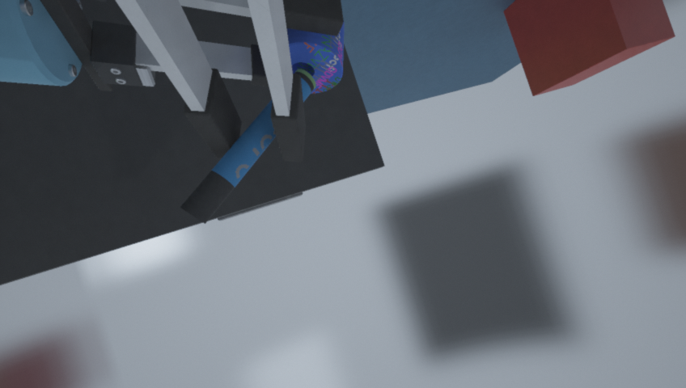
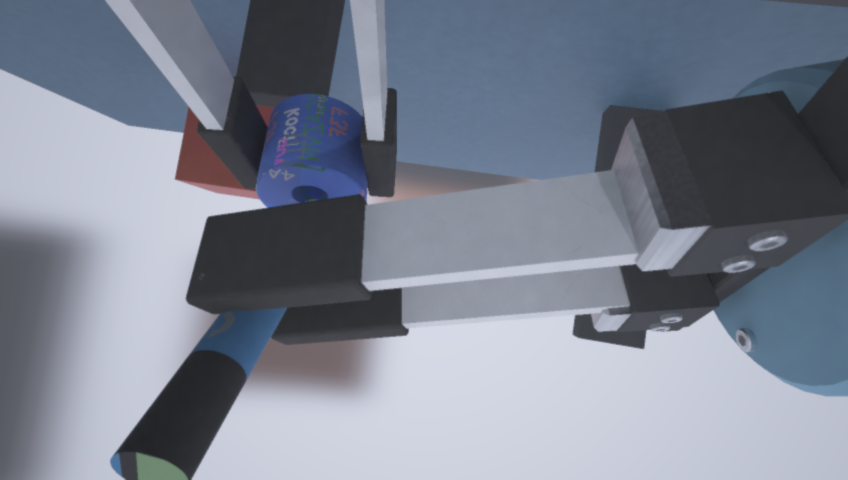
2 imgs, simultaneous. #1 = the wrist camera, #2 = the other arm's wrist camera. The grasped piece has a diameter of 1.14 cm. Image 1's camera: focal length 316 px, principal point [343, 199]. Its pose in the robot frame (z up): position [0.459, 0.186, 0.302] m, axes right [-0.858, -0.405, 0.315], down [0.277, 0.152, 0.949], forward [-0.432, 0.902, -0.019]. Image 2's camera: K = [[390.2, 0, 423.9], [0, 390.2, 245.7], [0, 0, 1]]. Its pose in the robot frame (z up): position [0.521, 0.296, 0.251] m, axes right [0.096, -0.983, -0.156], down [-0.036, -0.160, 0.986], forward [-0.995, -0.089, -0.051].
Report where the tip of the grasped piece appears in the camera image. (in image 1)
[305, 79]

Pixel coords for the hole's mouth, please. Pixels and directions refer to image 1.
[302, 71]

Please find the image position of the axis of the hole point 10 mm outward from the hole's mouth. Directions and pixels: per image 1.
[301, 88]

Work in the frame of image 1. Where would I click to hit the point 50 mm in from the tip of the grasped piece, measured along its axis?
[239, 159]

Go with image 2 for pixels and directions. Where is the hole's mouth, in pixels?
[310, 196]

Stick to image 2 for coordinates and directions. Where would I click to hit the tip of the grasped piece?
[317, 215]

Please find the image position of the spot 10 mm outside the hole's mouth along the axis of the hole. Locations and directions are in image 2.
[306, 222]

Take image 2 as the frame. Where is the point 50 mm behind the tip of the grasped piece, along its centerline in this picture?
[244, 328]

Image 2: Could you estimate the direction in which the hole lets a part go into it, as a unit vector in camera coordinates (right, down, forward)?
[-0.03, -0.89, 0.45]

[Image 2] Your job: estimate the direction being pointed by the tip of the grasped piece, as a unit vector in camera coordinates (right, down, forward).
[0.08, -0.54, 0.83]

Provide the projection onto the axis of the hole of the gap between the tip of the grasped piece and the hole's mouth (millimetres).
6.4 mm

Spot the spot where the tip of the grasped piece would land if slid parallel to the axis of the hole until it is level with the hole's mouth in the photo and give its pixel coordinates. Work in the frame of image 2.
[319, 198]

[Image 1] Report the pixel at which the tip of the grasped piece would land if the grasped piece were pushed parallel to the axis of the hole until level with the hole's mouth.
[306, 68]

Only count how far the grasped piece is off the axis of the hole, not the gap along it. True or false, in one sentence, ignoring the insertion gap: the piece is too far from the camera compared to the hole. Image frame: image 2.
True, it is too far from the camera.

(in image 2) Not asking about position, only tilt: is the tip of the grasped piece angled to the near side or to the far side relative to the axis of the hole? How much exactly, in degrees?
Far side, 27°

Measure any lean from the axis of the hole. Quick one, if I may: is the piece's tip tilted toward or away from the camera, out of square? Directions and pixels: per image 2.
Away

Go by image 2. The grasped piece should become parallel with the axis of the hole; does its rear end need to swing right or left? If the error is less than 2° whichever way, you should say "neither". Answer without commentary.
Right

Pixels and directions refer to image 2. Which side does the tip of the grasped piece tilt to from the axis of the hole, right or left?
Right

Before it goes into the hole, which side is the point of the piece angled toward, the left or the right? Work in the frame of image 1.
It's angled toward the right.

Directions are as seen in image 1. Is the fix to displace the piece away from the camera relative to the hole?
Yes

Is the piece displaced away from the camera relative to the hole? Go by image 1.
No
